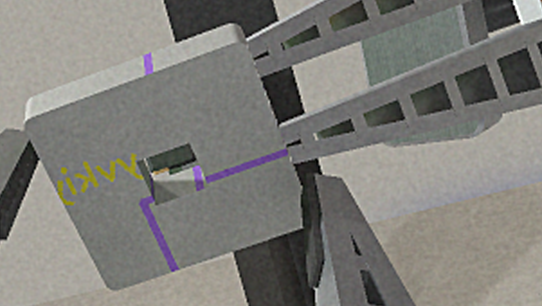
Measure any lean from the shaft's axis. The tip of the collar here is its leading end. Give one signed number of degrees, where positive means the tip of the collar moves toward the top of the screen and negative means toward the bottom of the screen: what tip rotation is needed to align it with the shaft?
-28
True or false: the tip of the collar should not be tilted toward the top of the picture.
True
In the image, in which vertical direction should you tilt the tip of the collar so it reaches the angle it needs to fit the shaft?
Down
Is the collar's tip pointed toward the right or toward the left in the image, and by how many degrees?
Toward the left, 6°
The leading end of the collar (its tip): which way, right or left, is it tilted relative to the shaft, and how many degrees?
Left, 6°
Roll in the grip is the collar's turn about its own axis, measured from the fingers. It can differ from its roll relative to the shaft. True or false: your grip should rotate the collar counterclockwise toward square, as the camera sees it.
False
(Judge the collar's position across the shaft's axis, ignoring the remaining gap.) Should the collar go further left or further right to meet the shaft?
left
